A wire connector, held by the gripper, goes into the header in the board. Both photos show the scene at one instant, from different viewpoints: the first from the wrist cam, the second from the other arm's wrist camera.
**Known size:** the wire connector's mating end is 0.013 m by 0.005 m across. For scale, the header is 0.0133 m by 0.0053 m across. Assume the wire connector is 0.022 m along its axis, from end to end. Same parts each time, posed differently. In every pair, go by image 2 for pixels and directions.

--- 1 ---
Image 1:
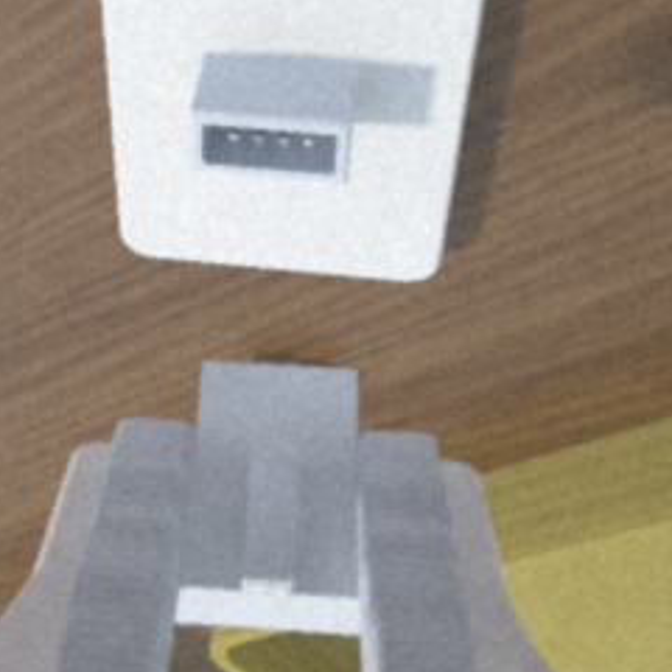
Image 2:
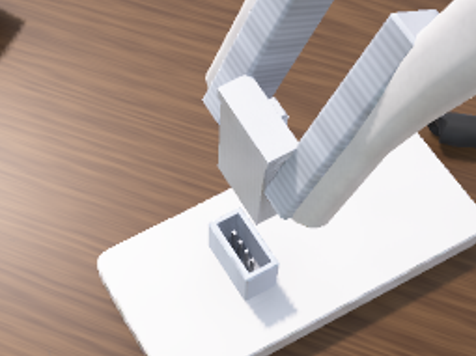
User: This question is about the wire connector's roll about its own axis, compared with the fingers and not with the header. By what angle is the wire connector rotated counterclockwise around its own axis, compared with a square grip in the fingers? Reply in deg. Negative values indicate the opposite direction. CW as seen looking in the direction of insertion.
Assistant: 0.0
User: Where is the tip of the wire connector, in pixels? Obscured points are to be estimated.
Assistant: (249, 190)
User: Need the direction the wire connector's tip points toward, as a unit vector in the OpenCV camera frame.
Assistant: [0.03, 0.30, 0.95]

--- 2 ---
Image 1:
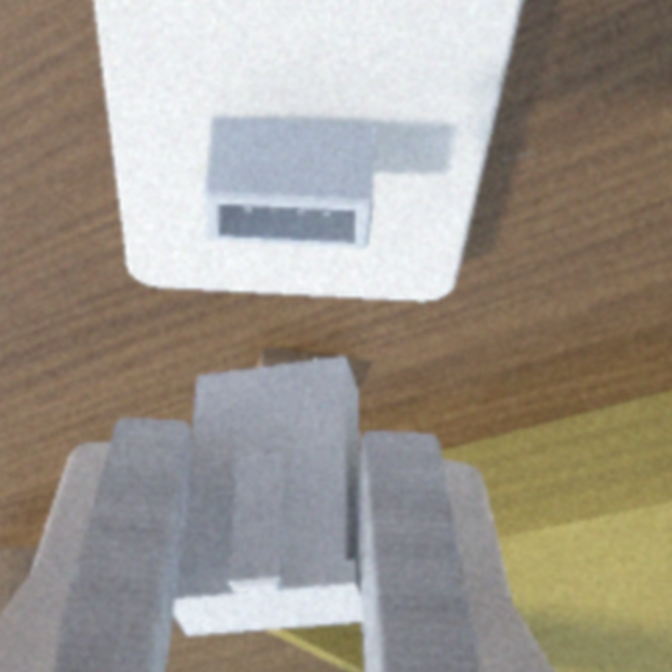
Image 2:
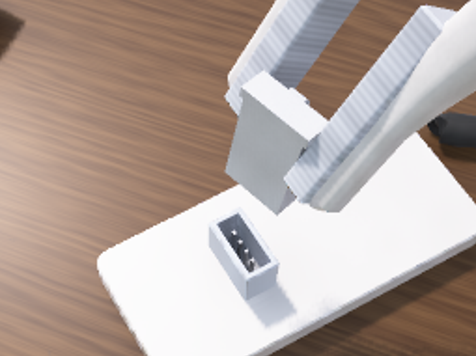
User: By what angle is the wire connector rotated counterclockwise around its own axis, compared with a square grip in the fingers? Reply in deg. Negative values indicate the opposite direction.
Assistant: +16.5
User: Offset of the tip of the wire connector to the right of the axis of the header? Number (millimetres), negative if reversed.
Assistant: +2
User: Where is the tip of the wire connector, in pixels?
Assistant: (259, 187)
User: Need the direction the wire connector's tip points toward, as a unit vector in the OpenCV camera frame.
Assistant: [-0.10, 0.42, 0.90]
